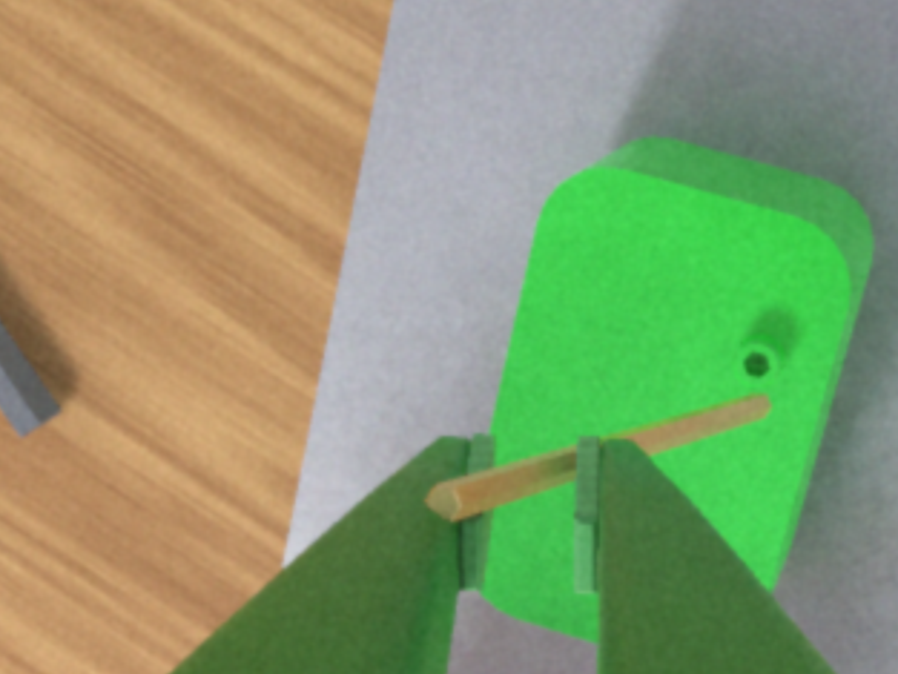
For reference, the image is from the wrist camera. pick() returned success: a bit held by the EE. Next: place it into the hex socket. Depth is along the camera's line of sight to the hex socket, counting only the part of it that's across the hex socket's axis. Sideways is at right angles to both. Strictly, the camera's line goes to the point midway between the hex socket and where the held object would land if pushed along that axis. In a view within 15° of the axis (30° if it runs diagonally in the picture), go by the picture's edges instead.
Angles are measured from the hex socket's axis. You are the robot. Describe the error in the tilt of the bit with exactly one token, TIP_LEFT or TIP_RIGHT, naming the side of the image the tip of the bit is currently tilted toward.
TIP_RIGHT

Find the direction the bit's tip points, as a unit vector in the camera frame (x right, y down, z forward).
[0.36, -0.10, 0.93]

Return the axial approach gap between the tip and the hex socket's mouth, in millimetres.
13 mm

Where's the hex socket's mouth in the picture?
(756, 364)

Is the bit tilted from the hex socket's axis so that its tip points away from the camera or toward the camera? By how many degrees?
Away, 4°

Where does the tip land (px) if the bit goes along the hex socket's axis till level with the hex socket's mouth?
(775, 379)

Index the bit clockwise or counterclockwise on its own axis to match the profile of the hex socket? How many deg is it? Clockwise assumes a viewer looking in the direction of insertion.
Hard to tell from this view: somewhere between 23° clockwise and 5° counterclockwise. I'd look again from closer, or from another side.

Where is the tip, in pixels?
(759, 405)

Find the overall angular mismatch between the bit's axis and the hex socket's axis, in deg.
12°
